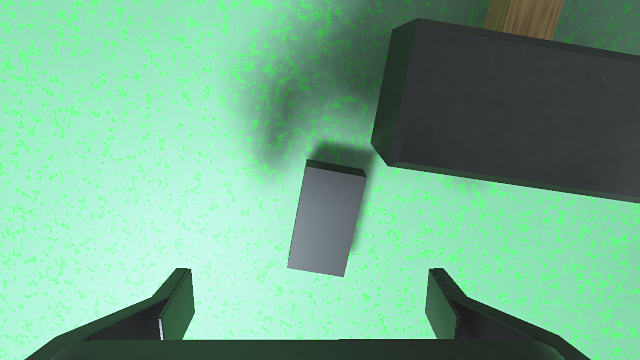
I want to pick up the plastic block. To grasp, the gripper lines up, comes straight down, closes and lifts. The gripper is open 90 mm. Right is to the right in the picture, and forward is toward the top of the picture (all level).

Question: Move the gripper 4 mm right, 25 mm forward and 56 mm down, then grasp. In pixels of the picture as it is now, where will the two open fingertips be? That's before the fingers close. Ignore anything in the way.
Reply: (228, 185) and (407, 186)

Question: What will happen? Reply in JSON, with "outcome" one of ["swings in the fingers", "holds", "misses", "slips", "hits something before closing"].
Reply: {"outcome": "holds"}
